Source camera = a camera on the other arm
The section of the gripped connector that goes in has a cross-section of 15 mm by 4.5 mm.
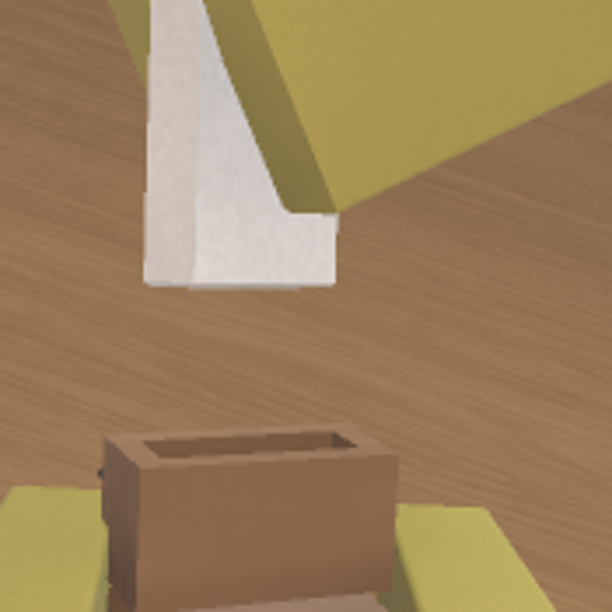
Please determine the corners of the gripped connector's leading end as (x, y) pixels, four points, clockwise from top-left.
[143, 285], [286, 285], [335, 287], [194, 288]

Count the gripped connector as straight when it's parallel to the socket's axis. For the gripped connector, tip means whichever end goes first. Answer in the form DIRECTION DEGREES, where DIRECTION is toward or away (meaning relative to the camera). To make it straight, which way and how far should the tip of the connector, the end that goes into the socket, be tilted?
away 7.4

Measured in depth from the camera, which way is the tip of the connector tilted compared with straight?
Toward the camera

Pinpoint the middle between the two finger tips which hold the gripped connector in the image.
[191, 50]

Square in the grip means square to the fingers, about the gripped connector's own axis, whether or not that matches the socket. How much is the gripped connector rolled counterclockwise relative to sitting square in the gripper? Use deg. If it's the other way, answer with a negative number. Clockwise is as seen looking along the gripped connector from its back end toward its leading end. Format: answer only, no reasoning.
28.8

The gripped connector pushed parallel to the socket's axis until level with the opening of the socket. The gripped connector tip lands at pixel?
[235, 472]

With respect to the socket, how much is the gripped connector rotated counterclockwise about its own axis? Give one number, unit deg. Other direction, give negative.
28.9

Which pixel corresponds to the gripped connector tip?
[243, 286]

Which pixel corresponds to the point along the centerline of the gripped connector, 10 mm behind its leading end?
[246, 141]

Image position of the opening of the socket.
[250, 444]

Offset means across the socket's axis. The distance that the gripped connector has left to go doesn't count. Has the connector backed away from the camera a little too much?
No

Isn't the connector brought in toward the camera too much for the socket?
Yes

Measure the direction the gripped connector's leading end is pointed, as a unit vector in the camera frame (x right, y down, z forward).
[-0.02, 1.00, -0.02]

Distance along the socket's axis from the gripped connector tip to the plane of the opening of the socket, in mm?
13.0 mm

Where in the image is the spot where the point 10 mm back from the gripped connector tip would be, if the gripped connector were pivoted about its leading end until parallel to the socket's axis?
[249, 141]
